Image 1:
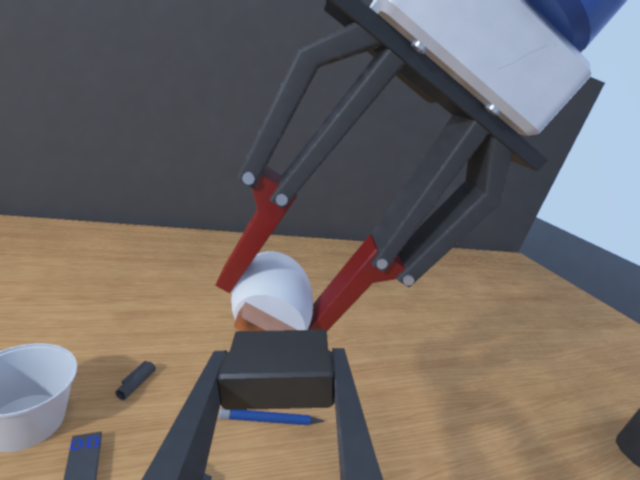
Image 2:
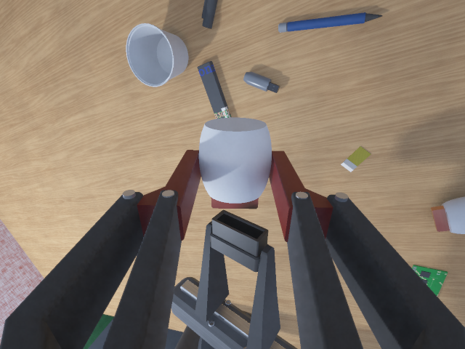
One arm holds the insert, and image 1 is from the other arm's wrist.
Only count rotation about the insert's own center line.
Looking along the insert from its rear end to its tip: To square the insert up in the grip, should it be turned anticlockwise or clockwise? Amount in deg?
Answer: 0°
